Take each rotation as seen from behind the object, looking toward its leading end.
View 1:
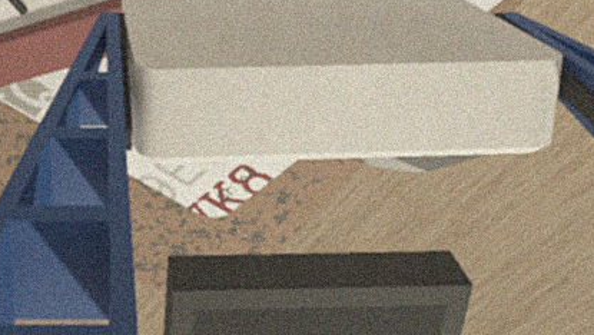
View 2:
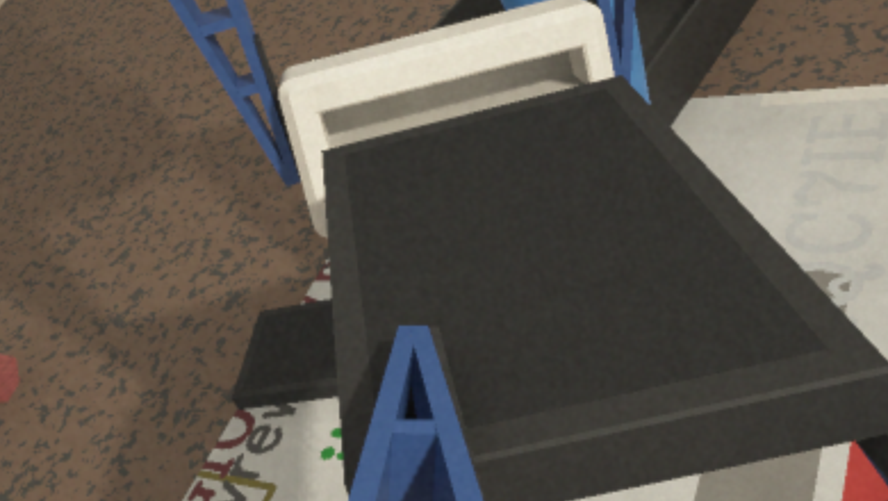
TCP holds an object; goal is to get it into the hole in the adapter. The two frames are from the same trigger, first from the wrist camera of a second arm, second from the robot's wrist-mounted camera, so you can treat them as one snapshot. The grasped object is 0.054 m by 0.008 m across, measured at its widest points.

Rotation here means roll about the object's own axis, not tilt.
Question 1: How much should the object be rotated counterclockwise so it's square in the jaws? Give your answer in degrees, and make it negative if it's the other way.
-16
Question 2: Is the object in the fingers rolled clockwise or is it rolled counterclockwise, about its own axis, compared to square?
counterclockwise
